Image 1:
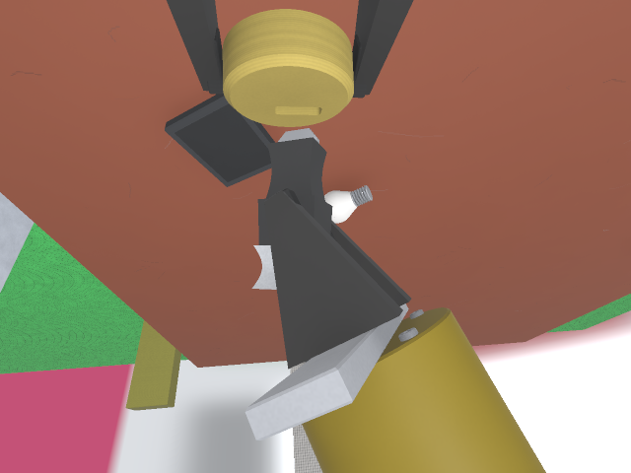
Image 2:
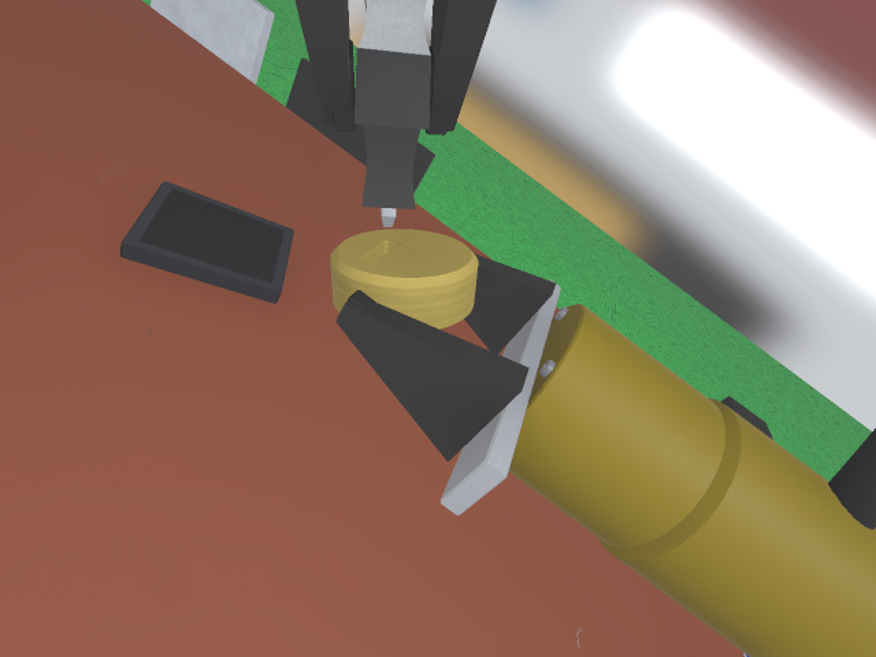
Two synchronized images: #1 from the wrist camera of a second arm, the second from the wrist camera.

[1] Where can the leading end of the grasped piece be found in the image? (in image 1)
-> [298, 131]

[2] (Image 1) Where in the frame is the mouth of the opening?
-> [298, 110]

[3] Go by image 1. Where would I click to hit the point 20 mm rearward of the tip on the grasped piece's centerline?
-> [297, 184]

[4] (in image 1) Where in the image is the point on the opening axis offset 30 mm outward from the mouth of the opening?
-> [300, 189]

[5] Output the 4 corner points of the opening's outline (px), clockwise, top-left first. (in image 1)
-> [274, 106], [322, 107], [320, 115], [274, 114]

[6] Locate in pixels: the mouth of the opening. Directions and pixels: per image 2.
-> [381, 250]

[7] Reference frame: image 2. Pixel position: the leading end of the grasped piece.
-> [387, 222]

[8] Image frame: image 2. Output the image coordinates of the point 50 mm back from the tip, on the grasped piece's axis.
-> [393, 19]

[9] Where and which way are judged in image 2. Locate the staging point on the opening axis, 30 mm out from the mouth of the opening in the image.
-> [381, 145]

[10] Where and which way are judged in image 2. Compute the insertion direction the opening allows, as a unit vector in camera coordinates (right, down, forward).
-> [-0.06, 0.86, 0.51]

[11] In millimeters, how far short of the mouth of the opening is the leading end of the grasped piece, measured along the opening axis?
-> 8.7 mm

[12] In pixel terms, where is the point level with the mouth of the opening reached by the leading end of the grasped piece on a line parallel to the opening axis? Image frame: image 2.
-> [387, 250]

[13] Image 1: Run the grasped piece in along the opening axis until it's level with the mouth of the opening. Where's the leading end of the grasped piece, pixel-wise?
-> [297, 108]

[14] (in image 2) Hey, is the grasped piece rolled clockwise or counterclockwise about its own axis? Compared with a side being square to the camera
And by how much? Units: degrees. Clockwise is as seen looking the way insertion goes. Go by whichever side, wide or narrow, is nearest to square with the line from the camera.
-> Counterclockwise, 3°

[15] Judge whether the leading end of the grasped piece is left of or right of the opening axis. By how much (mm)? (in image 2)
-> Right, 1.7 mm

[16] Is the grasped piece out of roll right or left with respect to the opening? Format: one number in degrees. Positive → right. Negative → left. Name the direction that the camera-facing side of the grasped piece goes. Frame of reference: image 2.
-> +27

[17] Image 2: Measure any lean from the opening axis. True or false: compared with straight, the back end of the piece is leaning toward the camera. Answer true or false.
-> false

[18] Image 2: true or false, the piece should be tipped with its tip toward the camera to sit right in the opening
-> false

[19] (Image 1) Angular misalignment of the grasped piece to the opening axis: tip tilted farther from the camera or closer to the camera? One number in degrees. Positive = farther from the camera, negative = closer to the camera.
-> +1
